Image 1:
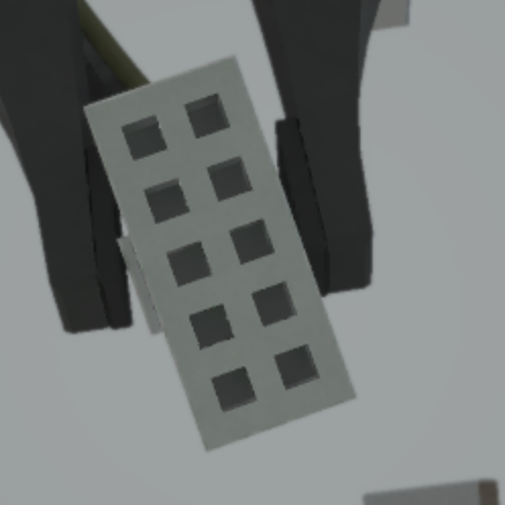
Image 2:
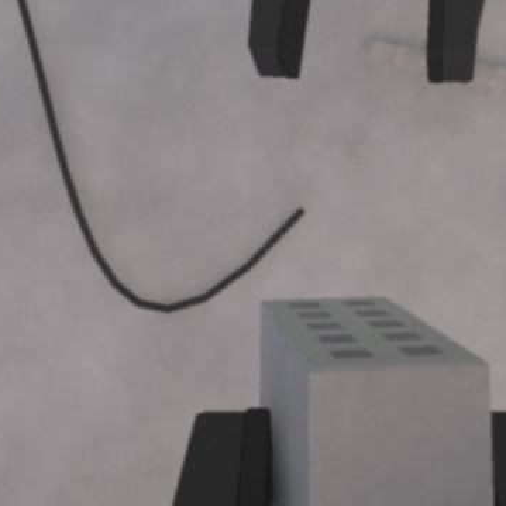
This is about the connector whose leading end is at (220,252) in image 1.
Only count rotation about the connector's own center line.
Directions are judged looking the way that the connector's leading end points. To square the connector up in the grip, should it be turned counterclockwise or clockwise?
Counterclockwise
